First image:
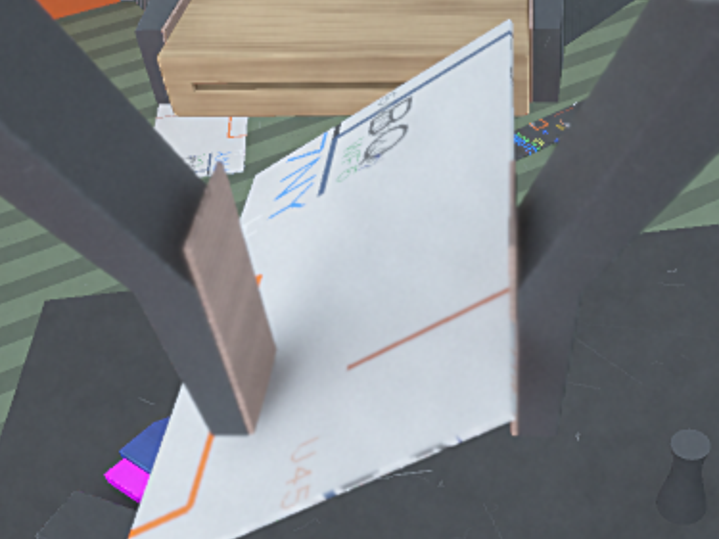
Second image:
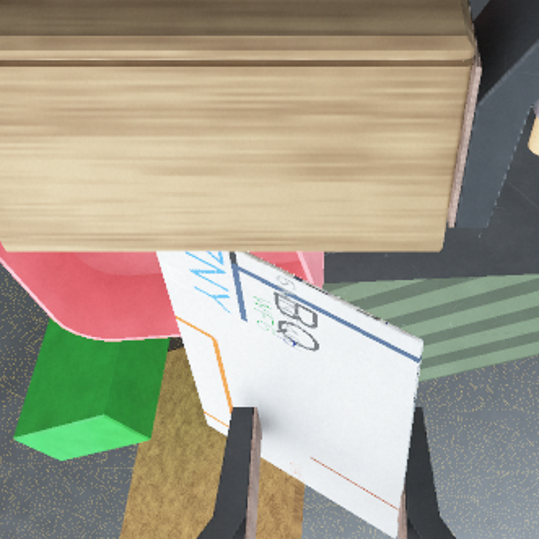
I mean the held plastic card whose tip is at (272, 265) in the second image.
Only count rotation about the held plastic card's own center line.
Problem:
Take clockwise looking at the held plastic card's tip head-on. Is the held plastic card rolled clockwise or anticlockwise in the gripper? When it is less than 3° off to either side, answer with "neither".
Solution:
clockwise

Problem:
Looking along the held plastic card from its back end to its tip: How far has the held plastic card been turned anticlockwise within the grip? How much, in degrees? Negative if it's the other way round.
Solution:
31

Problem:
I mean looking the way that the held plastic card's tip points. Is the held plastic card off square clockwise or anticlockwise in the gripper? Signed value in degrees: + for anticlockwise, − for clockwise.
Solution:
31
